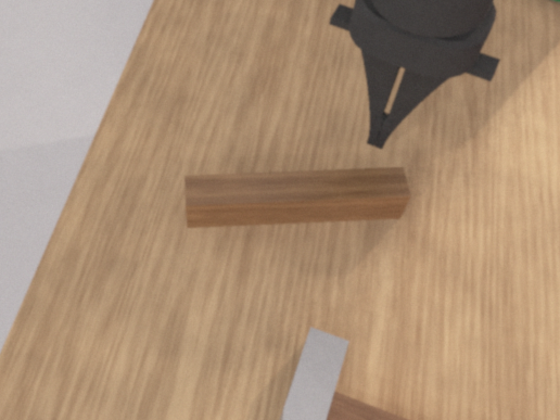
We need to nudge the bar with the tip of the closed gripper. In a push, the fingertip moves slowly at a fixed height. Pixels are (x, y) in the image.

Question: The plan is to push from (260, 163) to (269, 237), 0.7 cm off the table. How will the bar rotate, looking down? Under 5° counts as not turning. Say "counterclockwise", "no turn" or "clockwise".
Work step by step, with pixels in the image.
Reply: In the image, it goes mostly down.
The center of mass is at (294, 197). Projected to the push's height, it's at (293, 203).
The push's line passes left of the center of mass.
Pushing down, left of the center of mass, turns it counterclockwise.
Answer: counterclockwise
